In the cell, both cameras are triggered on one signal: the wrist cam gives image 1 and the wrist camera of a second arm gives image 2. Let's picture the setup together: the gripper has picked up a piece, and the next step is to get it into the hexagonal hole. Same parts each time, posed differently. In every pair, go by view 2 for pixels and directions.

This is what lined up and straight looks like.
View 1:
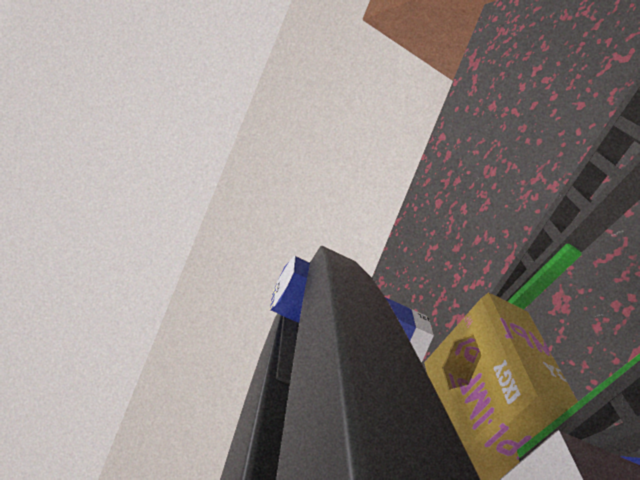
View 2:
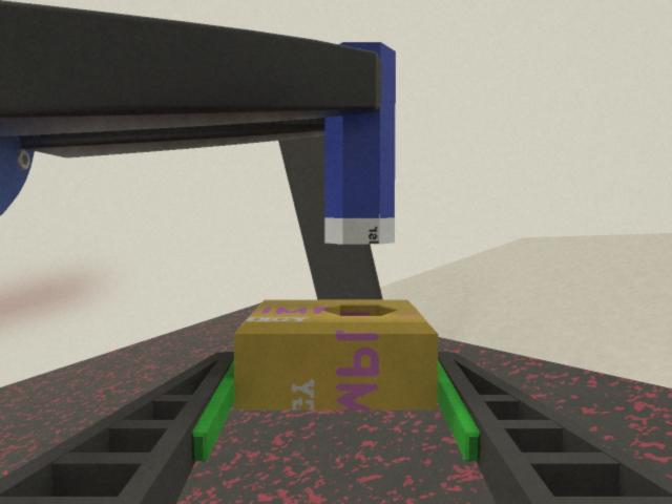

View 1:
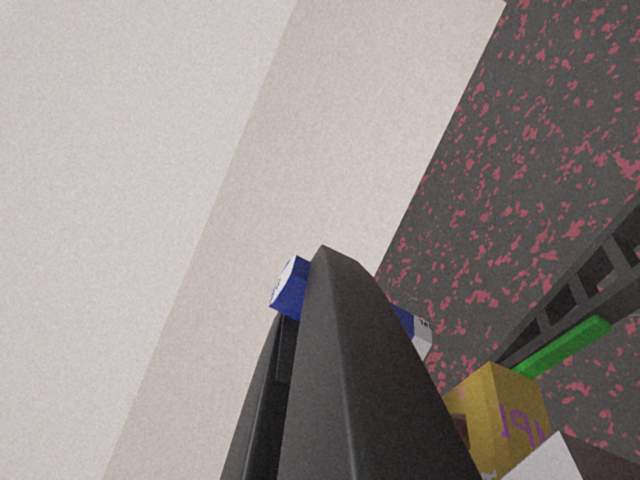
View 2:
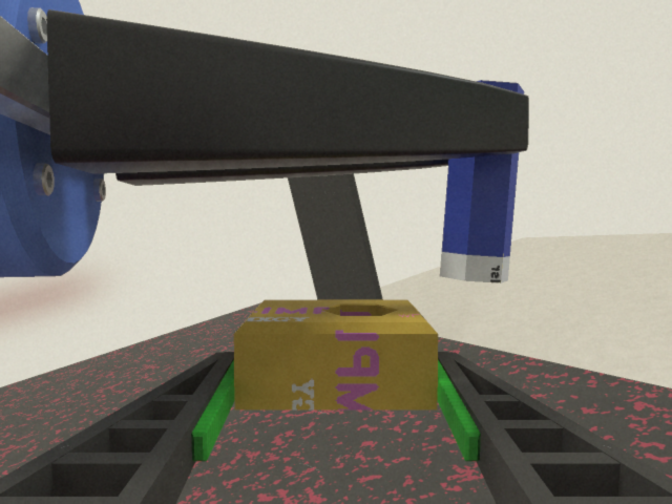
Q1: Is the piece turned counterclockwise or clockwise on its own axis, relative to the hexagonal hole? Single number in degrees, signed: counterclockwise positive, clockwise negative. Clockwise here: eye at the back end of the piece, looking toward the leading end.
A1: 2
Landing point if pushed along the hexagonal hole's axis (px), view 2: [473, 309]
